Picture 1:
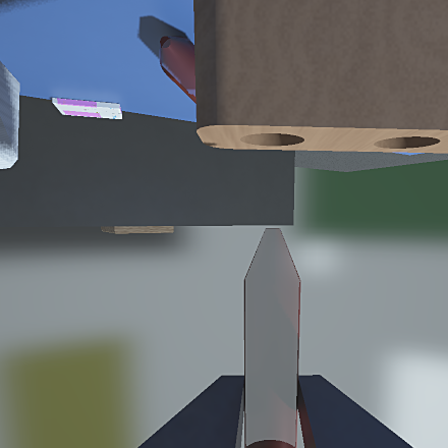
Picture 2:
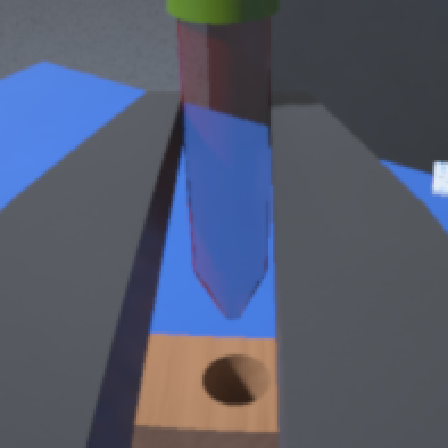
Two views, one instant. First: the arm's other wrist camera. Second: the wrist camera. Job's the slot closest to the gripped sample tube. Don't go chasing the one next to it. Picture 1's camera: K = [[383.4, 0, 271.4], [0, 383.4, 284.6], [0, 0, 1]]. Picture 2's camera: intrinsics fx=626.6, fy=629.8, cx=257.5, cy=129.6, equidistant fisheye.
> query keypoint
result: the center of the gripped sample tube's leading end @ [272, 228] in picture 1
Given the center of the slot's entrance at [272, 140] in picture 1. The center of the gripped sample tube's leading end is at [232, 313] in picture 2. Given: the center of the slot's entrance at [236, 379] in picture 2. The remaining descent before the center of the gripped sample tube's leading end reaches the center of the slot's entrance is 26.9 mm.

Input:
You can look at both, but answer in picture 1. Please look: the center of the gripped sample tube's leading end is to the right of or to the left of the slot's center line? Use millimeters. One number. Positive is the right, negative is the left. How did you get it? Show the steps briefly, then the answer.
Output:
Tip at [272, 228], slot at [272, 140]
Gap along the axis ≈ 26.9 mm
Pushed straight in, it lands at [273, 140]
Its miss has a component of 1.5 px to the right
Scale that way ≈ 3.24 px/mm
Offset = 1.5 / 3.24 = 0.5 mm
=> 0.5
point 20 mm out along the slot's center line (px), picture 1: [271, 206]
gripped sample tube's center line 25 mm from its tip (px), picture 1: [272, 304]
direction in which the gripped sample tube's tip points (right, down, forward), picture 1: [0.01, -0.98, -0.18]
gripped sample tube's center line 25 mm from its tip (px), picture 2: [229, 238]
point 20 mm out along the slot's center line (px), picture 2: [234, 332]
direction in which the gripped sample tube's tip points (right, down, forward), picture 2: [0.00, 0.89, 0.46]
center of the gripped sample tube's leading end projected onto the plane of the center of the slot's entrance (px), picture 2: [234, 379]
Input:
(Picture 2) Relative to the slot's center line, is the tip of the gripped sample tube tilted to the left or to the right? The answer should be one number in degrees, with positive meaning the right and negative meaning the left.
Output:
0
